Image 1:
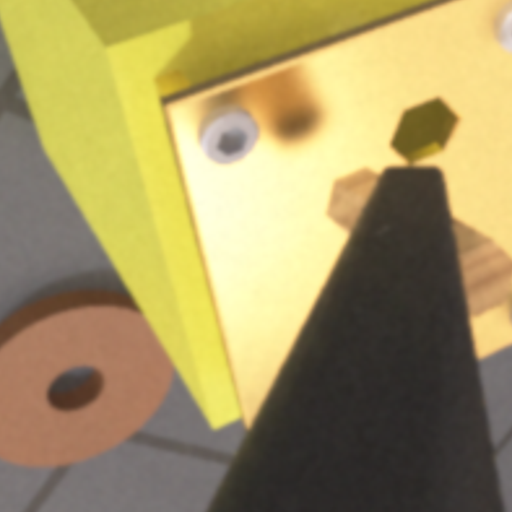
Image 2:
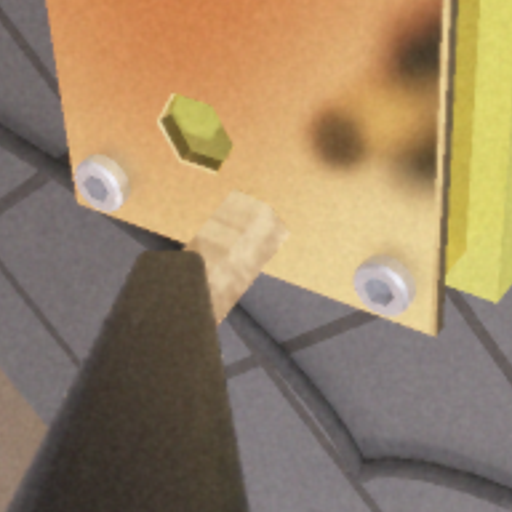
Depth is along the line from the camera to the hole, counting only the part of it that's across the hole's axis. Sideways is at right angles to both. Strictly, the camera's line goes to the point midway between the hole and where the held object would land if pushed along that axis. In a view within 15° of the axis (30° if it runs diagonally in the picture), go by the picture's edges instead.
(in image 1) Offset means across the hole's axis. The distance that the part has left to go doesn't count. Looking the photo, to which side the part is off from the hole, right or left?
Left
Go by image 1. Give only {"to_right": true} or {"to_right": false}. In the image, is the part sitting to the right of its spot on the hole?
{"to_right": false}
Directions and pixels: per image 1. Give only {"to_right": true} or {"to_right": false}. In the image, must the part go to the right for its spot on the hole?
{"to_right": true}
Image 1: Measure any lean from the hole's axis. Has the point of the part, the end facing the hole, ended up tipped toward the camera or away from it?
Away from it
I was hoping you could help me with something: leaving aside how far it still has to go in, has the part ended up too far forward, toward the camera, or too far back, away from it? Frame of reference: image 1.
forward
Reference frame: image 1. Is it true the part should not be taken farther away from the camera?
No
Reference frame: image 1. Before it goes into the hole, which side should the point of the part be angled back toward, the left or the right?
It should be angled back toward the right.
